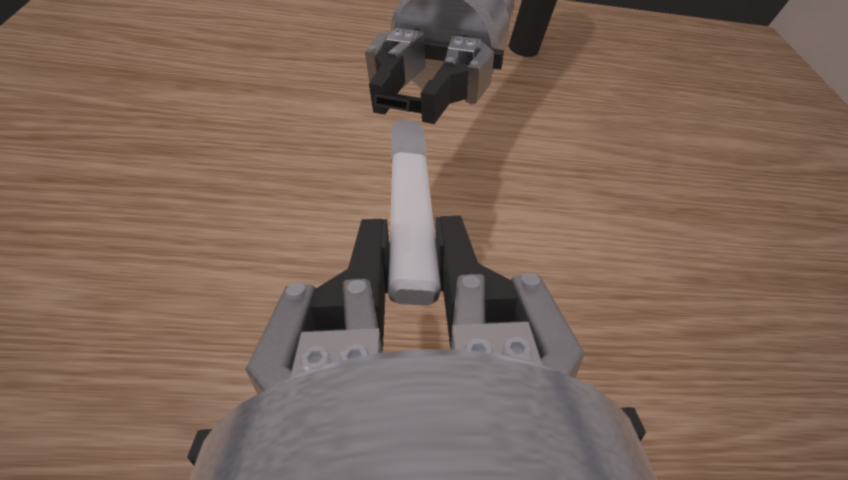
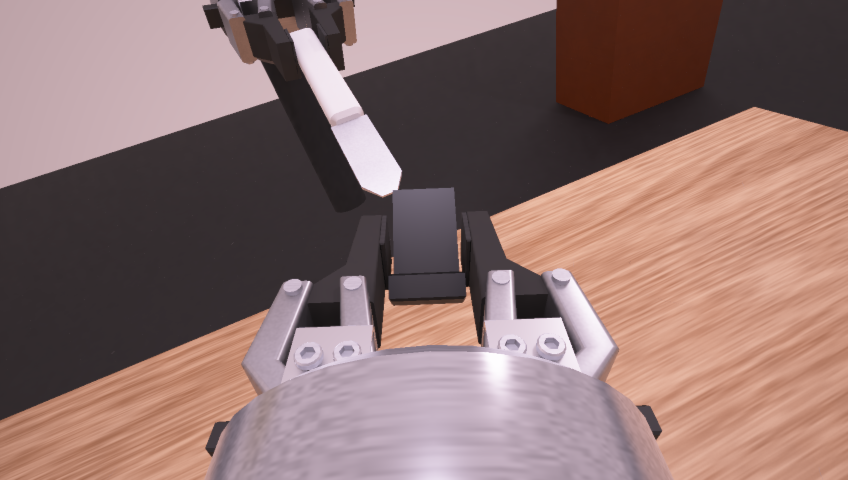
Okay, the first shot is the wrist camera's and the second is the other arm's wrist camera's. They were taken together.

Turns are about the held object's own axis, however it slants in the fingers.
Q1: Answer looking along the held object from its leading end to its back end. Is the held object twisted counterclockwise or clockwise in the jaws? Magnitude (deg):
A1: counterclockwise, 8°
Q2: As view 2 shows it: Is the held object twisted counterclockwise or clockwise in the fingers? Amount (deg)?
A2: counterclockwise, 8°
